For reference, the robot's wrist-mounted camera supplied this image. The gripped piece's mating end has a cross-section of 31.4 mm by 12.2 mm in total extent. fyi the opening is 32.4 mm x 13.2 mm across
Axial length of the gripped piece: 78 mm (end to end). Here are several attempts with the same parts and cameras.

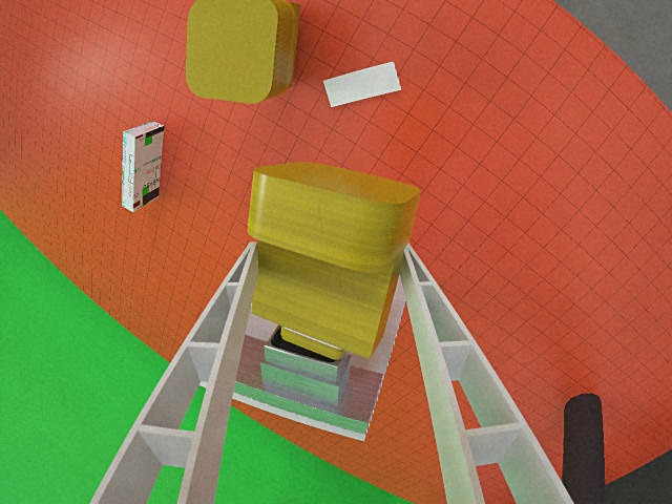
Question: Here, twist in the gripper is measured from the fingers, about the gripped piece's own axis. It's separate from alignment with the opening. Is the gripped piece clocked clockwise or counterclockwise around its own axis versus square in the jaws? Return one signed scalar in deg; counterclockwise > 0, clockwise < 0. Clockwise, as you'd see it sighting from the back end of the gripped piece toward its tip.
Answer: -23
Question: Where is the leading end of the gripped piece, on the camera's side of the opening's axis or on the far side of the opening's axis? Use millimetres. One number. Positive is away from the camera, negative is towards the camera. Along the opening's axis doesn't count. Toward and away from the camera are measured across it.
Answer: -2.4
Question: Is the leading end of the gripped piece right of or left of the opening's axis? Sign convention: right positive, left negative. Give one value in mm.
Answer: 3.4
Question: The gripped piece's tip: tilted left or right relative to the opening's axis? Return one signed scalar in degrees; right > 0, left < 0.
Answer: -7
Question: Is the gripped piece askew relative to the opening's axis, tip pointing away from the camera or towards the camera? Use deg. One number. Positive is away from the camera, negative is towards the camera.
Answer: -11
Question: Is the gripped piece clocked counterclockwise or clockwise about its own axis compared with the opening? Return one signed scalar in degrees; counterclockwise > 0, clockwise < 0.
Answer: -6
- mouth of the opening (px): x=306, y=344
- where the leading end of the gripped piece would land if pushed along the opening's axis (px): x=313, y=347
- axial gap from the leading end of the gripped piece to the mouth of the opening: 2.9 mm

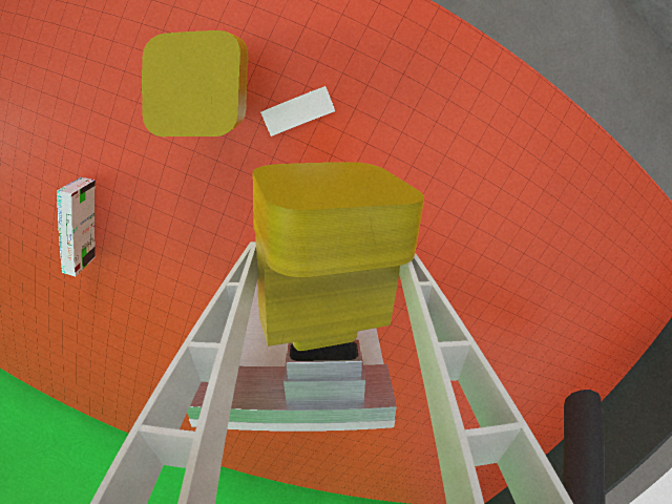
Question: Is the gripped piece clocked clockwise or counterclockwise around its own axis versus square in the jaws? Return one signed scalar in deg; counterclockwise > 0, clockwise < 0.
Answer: 18
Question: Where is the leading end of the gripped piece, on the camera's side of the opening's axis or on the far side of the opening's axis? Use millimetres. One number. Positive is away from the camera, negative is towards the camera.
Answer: -2.1
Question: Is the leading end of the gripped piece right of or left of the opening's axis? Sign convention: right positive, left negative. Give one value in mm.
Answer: 0.0
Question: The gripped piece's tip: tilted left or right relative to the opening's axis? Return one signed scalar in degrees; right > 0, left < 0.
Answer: -4
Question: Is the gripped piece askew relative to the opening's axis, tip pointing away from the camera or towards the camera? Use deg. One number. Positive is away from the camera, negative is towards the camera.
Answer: 1
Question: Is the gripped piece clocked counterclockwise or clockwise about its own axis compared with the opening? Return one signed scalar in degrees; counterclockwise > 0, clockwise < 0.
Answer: 17
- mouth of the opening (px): x=323, y=350
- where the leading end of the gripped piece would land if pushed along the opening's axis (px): x=324, y=353
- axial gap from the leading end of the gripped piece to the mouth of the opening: 9.6 mm

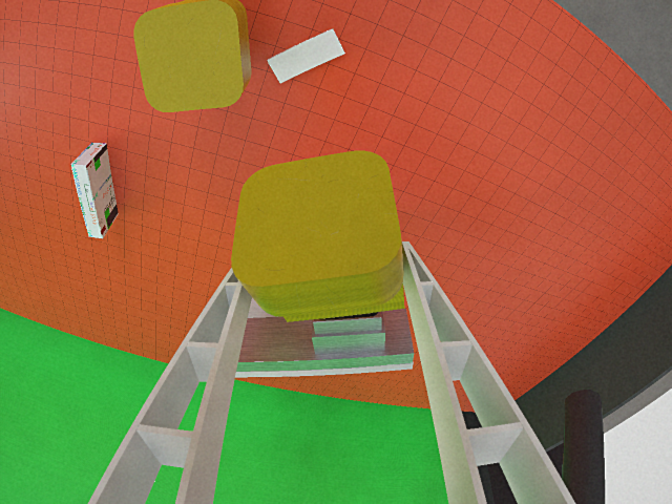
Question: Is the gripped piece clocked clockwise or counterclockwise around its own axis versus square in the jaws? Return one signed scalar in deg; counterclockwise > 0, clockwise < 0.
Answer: 2
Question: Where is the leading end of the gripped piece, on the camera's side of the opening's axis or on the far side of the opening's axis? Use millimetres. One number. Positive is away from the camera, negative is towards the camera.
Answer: -5.2
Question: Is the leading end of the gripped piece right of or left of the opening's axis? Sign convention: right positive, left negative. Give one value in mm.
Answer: 0.2
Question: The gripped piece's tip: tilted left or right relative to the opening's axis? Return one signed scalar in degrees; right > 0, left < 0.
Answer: 7
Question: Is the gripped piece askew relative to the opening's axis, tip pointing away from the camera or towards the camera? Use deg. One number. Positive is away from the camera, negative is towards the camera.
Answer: 13
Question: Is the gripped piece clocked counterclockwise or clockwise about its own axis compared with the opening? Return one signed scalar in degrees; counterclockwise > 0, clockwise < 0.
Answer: -1
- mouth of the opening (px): x=346, y=307
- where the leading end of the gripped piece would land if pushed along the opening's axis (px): x=347, y=315
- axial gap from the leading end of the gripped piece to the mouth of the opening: 7.9 mm

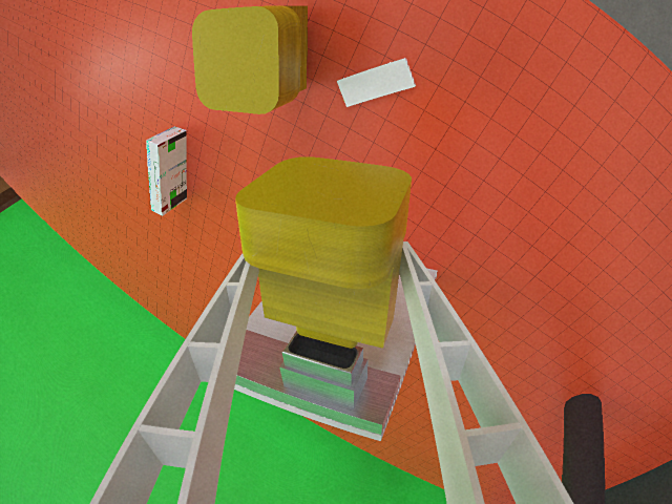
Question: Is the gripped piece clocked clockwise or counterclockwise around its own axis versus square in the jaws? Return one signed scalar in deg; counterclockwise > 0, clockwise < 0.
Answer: -20
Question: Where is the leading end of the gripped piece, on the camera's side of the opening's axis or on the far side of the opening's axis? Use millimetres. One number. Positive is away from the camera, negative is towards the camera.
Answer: 3.9
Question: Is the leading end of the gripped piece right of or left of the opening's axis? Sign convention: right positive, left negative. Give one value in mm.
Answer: 3.7
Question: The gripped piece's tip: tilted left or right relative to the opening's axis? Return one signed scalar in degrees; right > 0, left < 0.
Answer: -3
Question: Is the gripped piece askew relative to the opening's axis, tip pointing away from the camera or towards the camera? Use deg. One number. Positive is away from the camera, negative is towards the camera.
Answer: -2
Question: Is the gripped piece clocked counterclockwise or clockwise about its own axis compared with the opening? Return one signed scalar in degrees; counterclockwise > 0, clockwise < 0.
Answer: 3
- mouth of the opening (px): x=322, y=349
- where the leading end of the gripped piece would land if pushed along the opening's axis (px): x=329, y=343
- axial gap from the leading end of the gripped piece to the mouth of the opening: 7.3 mm

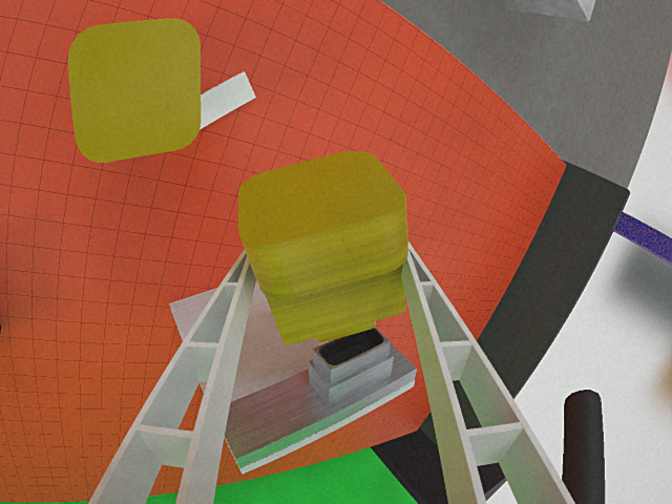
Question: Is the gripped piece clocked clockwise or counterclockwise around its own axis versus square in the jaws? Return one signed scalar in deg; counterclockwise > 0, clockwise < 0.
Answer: 12
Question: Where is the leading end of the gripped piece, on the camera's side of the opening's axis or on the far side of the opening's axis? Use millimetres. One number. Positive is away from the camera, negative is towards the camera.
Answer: 2.0
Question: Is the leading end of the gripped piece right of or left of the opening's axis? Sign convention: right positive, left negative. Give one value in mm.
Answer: -4.4
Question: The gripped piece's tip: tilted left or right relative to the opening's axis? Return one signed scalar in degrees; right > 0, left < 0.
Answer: 9
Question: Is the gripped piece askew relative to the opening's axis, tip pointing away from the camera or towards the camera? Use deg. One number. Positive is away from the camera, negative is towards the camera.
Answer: 6
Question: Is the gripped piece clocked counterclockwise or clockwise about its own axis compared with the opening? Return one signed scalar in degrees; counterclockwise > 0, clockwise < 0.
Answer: -20
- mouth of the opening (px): x=352, y=345
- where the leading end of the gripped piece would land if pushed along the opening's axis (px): x=343, y=341
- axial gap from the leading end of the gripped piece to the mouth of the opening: 10.5 mm

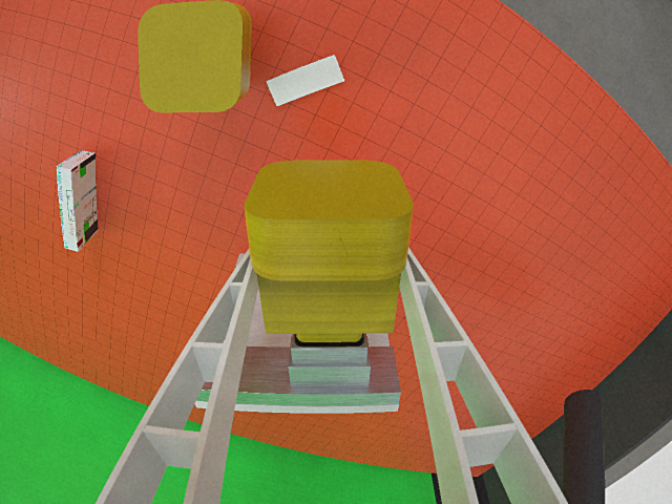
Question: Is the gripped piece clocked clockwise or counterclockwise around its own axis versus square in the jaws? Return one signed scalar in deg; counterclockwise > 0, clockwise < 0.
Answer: 0
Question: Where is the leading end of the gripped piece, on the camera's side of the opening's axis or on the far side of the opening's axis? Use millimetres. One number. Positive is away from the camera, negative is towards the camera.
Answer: 0.0
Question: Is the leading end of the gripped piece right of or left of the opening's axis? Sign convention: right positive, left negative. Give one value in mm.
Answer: 0.0
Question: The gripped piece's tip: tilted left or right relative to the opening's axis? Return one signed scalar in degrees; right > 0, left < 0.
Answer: 0
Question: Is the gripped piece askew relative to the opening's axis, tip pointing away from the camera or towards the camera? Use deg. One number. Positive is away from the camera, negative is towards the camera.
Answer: 0
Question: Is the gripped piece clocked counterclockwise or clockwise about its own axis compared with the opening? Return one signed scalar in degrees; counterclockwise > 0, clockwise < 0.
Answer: 0
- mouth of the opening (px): x=329, y=335
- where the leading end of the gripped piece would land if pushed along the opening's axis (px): x=329, y=335
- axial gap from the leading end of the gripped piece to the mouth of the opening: 1.6 mm

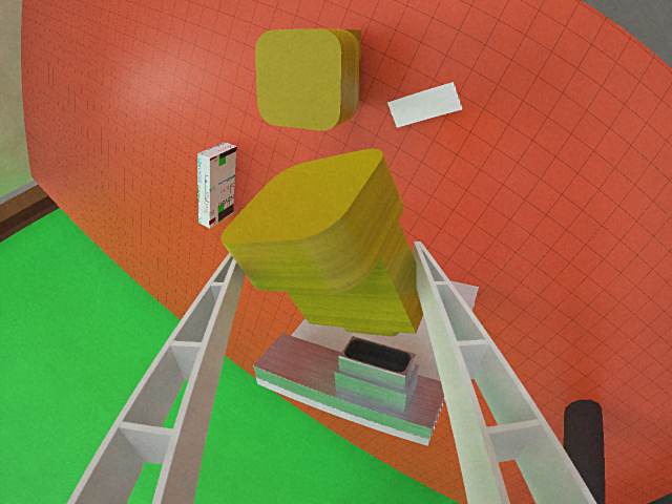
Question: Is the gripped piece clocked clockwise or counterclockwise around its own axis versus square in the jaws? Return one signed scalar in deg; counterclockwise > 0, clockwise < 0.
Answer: -29
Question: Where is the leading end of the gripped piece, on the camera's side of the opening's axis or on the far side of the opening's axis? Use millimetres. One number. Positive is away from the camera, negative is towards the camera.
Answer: 1.9
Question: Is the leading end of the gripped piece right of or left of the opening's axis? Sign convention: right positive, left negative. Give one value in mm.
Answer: -2.1
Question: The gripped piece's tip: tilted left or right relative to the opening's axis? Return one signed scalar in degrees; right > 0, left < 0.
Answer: 21
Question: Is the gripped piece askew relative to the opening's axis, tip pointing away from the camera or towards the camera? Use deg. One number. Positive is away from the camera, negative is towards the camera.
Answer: 6
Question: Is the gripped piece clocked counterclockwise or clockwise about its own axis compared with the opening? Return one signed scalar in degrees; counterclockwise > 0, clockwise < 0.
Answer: -2
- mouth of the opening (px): x=377, y=355
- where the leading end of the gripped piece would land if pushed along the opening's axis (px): x=373, y=352
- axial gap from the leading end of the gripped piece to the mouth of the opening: 19.4 mm

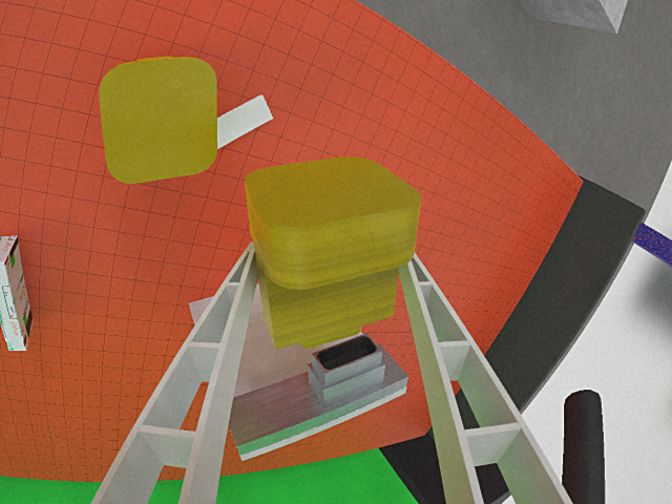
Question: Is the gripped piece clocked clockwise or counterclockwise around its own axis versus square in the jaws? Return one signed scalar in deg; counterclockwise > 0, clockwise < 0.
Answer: 21
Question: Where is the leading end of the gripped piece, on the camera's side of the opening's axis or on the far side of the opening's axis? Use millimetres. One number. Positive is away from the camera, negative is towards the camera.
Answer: -14.1
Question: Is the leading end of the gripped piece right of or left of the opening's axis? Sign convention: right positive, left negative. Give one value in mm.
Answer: -9.7
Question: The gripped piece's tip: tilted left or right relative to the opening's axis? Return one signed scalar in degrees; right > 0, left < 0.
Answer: 0
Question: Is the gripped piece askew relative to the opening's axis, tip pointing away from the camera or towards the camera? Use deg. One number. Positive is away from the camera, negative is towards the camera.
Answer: 0
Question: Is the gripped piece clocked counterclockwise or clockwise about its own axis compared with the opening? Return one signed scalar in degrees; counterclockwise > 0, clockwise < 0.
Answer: -5
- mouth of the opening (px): x=347, y=352
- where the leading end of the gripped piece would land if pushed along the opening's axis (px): x=329, y=370
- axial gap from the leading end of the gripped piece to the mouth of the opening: 28.9 mm
